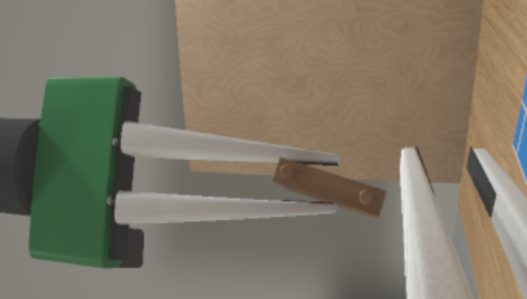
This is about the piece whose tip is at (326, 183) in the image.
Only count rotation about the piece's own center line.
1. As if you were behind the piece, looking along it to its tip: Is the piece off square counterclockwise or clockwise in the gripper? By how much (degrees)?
Counterclockwise, 15°
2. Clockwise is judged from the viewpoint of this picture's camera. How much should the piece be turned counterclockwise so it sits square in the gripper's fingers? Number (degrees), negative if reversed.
15
